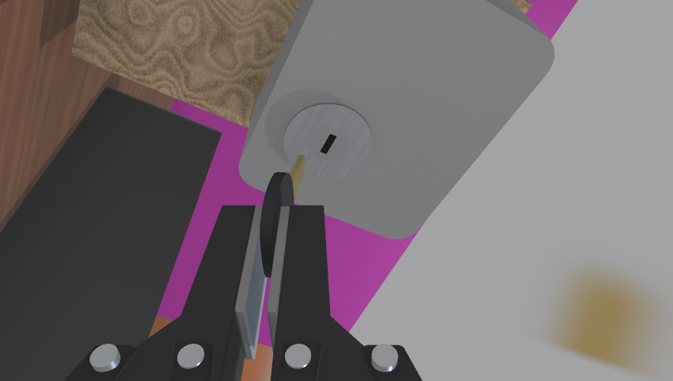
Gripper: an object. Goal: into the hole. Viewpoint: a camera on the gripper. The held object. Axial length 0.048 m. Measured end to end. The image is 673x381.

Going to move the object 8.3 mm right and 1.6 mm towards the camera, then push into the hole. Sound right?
Not yet. Tilt the object's back end 7 degrees right and 3 degrees away from the camera, pivoting on its tip. Twist it 27 degrees clockwise, as seen from its back end. Then make that move, and push it straight in.
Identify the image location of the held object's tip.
(302, 157)
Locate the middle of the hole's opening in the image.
(328, 144)
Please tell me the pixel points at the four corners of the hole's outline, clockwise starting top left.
(330, 133), (336, 136), (326, 154), (319, 151)
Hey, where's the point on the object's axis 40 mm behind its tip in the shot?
(274, 236)
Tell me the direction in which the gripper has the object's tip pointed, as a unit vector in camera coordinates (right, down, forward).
[0.12, -0.56, 0.82]
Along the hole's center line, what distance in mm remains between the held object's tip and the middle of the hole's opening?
6.6 mm
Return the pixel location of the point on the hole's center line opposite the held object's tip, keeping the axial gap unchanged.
(328, 154)
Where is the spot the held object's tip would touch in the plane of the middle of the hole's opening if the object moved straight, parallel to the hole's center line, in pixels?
(303, 146)
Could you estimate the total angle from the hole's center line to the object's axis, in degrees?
8 degrees
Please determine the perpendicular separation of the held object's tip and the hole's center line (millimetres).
8.5 mm
